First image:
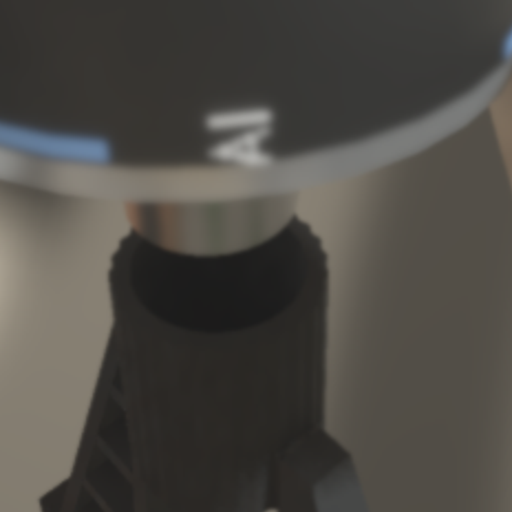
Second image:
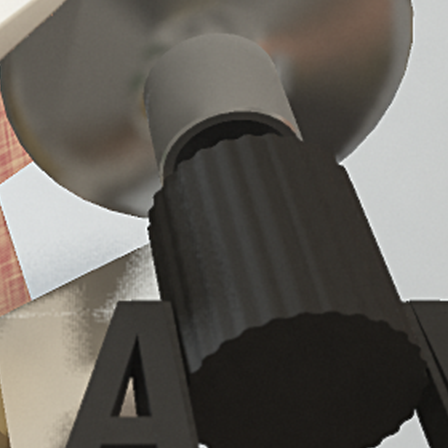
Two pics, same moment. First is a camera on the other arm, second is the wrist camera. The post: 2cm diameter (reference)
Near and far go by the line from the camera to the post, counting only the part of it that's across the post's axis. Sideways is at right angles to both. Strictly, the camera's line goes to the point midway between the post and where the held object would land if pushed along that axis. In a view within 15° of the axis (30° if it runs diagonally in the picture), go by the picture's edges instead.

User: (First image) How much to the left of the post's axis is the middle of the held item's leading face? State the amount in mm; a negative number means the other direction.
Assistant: 0

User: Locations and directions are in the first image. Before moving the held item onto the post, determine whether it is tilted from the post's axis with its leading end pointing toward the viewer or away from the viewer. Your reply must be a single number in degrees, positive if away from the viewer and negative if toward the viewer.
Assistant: 0
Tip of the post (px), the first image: (211, 196)
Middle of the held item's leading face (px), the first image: (218, 264)
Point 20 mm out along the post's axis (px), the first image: (218, 322)
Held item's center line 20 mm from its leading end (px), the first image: (224, 378)
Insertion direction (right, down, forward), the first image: [-0.03, -0.87, -0.49]
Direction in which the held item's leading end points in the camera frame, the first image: [-0.03, -0.87, -0.49]
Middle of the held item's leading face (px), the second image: (249, 215)
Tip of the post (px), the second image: (232, 167)
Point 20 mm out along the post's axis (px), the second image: (261, 267)
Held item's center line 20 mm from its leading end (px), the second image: (283, 327)
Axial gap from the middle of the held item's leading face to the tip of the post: 11 mm
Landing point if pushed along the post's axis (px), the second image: (234, 163)
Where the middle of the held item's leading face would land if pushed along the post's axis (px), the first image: (214, 193)

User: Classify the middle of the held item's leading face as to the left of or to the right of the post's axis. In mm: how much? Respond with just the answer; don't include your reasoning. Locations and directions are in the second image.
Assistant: 0 mm

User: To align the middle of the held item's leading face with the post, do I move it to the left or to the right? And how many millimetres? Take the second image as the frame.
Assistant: 0 mm
